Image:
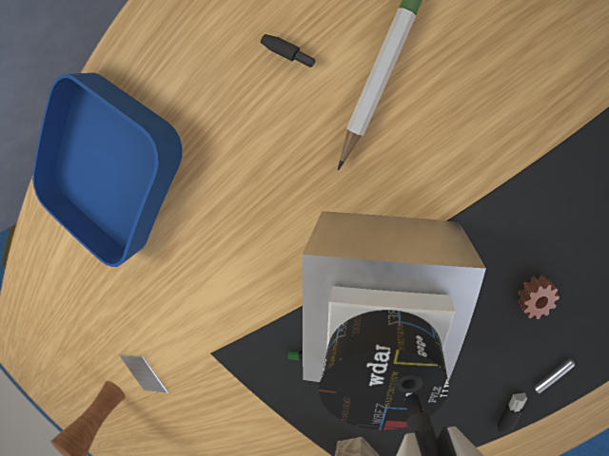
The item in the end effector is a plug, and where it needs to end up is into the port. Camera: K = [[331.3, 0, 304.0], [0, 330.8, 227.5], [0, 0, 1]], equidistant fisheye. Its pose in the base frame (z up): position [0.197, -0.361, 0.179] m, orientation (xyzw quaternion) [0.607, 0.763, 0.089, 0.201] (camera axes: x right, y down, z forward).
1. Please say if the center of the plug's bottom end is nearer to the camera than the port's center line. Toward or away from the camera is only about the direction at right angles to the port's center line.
No

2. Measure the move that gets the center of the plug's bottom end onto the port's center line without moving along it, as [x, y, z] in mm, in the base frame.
[-3.6, -2.2, 0.0]

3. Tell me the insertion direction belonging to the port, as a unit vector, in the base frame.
[0.00, 0.00, -1.00]

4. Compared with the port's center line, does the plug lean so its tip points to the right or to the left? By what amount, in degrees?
11° left

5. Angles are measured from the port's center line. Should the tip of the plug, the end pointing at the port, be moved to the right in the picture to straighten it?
Yes

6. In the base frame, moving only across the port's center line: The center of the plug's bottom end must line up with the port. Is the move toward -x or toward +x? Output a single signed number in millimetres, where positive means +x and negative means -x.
-3.6

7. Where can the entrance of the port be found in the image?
(409, 384)

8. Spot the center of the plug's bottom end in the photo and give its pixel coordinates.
(411, 396)

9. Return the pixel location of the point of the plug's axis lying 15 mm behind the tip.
(420, 427)

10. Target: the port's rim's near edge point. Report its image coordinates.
(408, 379)

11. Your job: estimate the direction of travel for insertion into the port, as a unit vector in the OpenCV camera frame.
[0.20, -0.38, 0.90]

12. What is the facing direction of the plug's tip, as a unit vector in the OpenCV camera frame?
[0.00, -0.39, 0.92]

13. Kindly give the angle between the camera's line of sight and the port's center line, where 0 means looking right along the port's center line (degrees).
49

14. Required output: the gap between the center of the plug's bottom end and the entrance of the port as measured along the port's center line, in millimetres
3.1

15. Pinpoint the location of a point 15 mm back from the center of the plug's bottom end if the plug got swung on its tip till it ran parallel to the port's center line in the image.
(412, 428)

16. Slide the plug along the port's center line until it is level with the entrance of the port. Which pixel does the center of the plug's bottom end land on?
(410, 390)

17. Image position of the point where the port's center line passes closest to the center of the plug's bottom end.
(409, 390)
